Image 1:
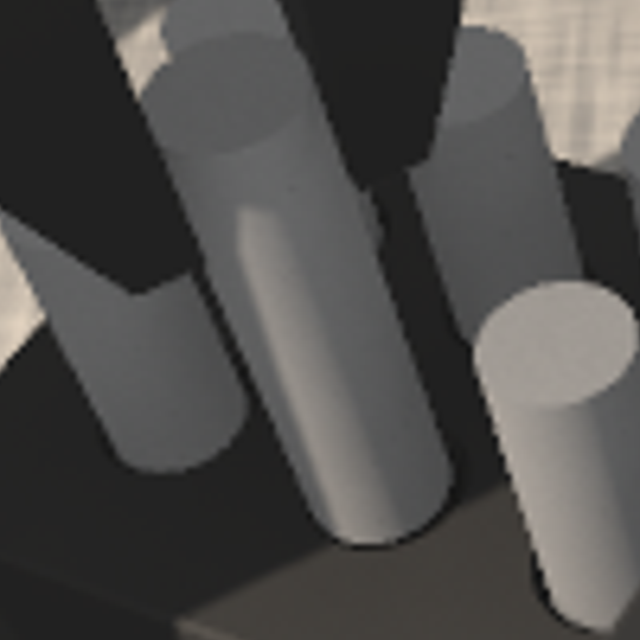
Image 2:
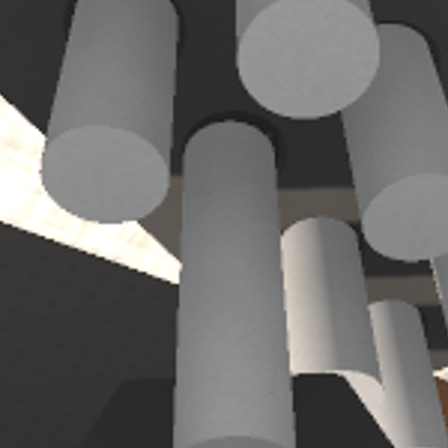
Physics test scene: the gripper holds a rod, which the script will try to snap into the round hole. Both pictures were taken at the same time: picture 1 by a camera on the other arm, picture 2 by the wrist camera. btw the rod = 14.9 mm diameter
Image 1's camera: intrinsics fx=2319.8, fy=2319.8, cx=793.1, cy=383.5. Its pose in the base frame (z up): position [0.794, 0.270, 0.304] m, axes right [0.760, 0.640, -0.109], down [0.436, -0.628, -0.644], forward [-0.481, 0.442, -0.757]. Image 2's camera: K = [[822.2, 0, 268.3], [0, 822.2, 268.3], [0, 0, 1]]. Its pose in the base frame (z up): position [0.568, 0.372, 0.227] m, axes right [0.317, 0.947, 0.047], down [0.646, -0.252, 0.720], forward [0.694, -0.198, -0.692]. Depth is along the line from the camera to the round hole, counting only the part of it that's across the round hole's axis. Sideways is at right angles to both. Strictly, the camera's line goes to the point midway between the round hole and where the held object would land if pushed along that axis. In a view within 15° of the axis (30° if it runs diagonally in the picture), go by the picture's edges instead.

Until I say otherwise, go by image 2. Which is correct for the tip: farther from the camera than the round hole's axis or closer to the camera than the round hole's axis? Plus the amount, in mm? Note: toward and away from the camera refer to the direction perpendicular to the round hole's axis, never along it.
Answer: 0.2 mm farther
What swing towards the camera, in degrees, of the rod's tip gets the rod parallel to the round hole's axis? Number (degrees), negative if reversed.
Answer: -2
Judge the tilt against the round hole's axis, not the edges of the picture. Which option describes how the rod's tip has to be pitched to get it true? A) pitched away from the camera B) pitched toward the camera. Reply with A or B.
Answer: A
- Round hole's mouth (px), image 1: (387, 482)
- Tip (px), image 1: (380, 485)
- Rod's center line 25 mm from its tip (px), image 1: (319, 332)
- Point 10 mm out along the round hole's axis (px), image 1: (363, 422)
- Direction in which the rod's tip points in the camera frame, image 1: [0.10, 0.62, 0.78]
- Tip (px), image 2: (229, 157)
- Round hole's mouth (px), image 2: (234, 154)
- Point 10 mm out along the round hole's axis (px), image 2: (235, 194)
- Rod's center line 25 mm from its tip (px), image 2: (231, 269)
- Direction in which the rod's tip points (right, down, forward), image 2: [-0.04, -0.74, 0.67]
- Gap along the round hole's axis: 0.4 mm
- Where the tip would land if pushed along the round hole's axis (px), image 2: (229, 156)
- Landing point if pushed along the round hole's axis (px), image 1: (381, 487)
